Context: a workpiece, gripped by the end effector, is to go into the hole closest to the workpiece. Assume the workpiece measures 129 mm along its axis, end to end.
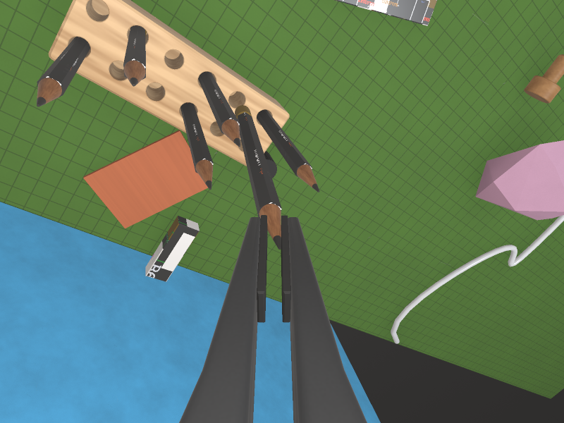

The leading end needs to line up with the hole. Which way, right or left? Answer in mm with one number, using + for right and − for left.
1

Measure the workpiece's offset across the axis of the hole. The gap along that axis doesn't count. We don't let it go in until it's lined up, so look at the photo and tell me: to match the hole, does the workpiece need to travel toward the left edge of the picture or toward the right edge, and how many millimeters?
Toward the right edge, 1 mm

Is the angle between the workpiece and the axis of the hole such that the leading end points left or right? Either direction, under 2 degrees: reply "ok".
right

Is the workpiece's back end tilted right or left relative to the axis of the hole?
left

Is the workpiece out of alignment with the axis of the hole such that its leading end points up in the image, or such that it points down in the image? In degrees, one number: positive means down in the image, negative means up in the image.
0
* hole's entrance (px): (237, 100)
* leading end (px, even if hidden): (242, 112)
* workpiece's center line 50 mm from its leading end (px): (251, 146)
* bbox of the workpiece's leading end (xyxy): [236, 106, 248, 118]
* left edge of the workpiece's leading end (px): (236, 112)
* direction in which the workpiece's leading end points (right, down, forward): [-0.17, -0.54, 0.83]
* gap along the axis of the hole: 24 mm
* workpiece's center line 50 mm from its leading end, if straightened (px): (263, 145)
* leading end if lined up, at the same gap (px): (244, 112)
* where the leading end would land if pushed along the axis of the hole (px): (234, 100)
